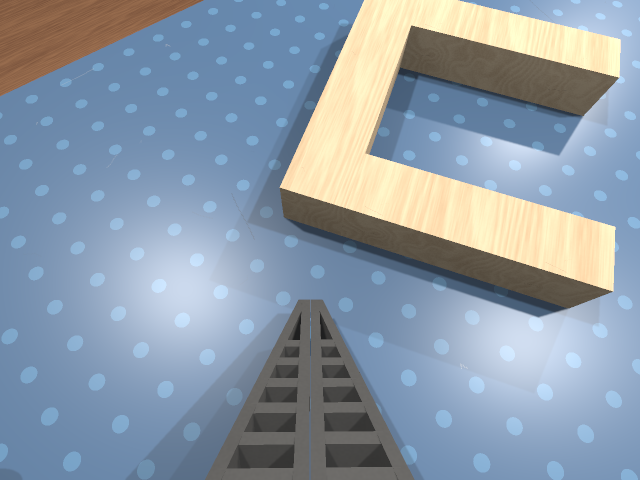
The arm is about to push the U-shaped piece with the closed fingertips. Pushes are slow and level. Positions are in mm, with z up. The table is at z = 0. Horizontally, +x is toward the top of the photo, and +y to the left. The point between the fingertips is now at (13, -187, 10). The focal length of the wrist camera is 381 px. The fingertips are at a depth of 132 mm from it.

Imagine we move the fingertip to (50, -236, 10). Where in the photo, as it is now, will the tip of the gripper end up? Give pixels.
(438, 214)

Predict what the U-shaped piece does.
It slides, and turns counterclockwise by about 10° (seen from above).

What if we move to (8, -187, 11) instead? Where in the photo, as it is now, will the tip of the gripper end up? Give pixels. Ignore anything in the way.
(310, 321)

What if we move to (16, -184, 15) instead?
(301, 297)

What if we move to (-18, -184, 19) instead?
(299, 407)

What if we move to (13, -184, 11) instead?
(303, 308)
